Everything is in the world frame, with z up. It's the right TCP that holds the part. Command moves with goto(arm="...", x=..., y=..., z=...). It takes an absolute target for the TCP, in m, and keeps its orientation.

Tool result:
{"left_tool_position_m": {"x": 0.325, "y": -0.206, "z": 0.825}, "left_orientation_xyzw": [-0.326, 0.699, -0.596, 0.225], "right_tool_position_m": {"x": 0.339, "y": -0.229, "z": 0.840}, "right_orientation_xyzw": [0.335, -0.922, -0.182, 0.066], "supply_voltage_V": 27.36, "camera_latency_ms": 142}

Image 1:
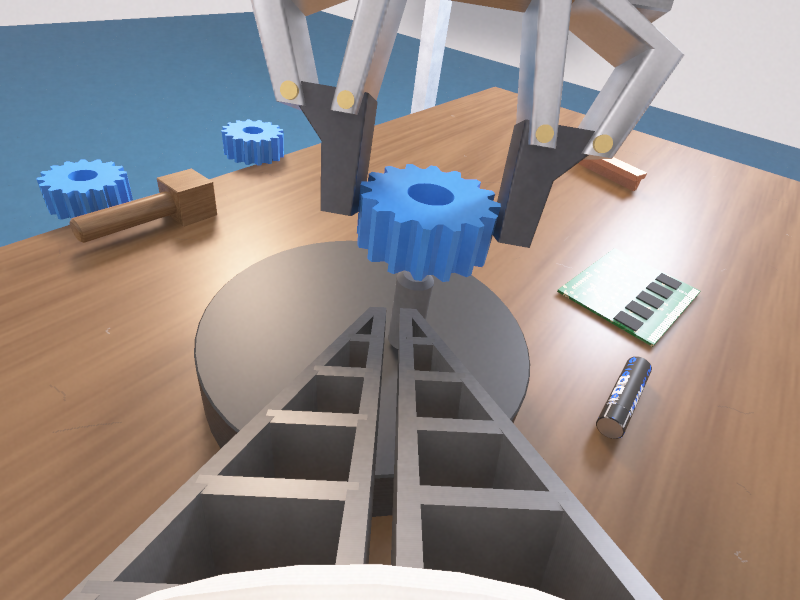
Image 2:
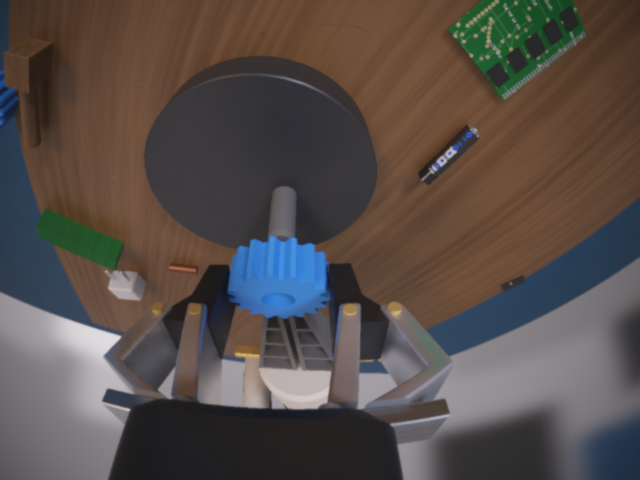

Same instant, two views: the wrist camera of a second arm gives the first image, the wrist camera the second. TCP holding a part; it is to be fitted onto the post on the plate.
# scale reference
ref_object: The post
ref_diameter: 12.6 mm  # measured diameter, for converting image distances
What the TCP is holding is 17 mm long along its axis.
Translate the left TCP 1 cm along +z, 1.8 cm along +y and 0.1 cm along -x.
goto(arm="left", x=0.324, y=-0.188, z=0.835)
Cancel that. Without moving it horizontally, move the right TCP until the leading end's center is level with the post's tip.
goto(arm="right", x=0.339, y=-0.229, z=0.827)
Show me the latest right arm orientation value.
[0.335, -0.922, -0.182, 0.066]
